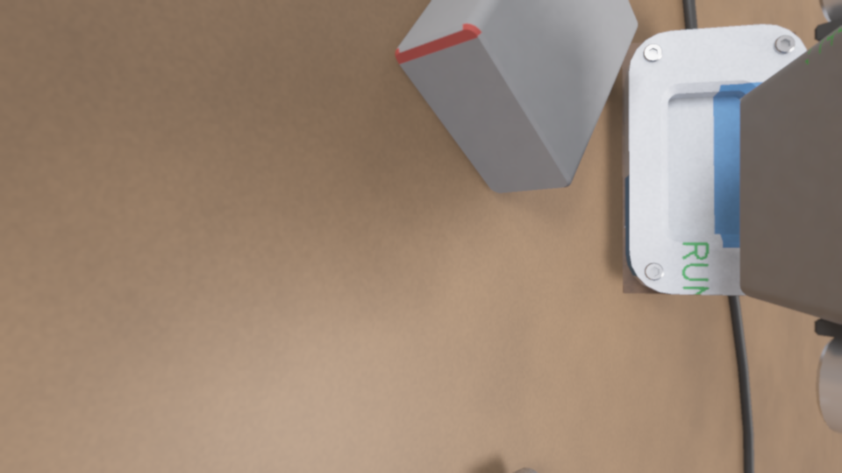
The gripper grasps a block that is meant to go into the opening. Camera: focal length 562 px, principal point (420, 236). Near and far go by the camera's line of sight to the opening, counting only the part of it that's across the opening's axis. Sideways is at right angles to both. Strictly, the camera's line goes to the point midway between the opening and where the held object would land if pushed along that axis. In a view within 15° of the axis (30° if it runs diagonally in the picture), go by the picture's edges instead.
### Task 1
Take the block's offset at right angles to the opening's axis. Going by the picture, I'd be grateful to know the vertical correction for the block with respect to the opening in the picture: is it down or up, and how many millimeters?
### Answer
Up, 12 mm
